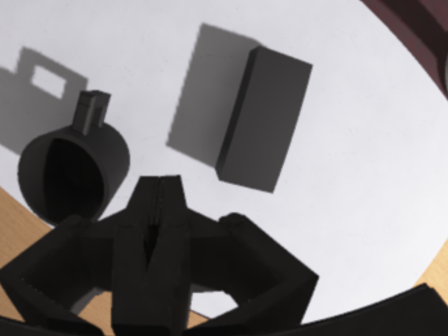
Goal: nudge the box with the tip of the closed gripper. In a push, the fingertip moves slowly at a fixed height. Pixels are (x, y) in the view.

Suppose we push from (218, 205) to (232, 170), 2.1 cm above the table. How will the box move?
It slides along with almost no turn.
